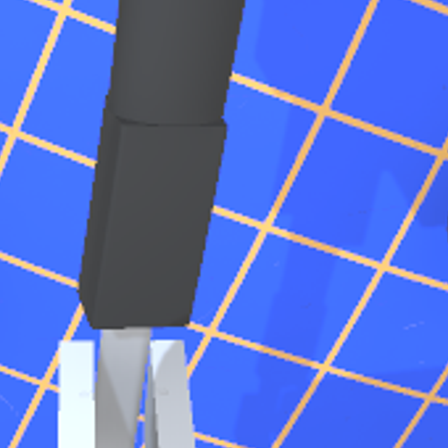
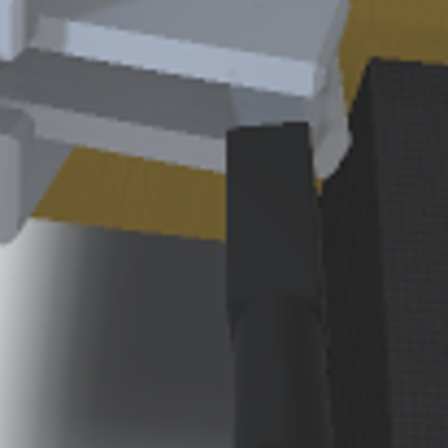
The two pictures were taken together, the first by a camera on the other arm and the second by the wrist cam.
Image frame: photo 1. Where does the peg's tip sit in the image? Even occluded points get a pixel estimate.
(129, 306)
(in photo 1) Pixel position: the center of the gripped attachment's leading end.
(132, 309)
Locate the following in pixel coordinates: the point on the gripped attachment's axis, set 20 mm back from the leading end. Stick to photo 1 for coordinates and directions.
(159, 150)
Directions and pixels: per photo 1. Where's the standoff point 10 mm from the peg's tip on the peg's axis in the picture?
(139, 233)
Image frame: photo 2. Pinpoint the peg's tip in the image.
(329, 154)
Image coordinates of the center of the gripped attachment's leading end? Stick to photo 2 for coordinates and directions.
(273, 168)
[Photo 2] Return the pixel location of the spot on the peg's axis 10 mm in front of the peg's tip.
(337, 216)
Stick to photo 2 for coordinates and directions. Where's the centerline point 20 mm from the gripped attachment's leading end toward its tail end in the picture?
(278, 309)
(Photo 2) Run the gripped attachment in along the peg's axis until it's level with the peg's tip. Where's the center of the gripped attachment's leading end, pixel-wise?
(271, 149)
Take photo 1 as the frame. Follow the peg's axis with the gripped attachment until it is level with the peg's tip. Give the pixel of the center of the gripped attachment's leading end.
(129, 332)
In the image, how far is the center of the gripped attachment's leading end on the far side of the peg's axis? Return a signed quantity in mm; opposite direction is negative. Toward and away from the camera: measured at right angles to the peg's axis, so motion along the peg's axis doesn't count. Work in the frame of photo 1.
-5.8
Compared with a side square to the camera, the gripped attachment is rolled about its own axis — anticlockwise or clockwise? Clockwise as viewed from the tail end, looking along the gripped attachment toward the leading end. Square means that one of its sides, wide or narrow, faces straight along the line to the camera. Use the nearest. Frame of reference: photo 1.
anticlockwise
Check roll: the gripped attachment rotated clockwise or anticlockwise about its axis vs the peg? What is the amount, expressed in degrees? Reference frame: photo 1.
28.9° anticlockwise
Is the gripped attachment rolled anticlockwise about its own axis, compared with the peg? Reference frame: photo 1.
yes
